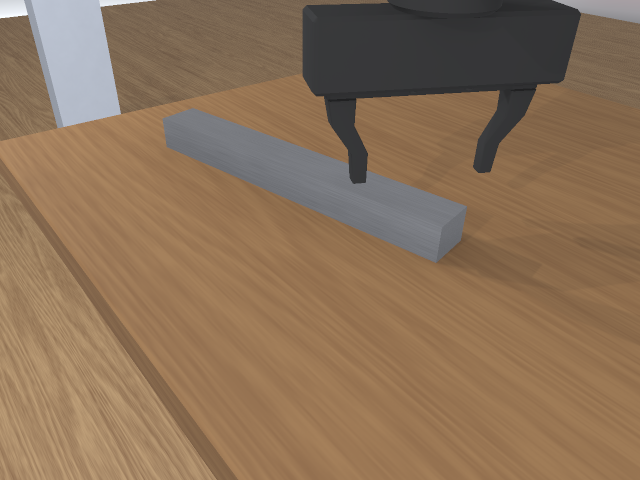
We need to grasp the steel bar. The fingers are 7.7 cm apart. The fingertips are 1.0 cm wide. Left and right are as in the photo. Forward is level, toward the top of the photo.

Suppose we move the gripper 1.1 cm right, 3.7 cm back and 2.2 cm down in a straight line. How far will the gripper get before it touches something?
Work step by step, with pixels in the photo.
Path of the gripper's tip: [420, 174] to [443, 234]
Height above the table: 3.6 cm to 1.3 cm
Nothing is in the way.
Answer: All the way
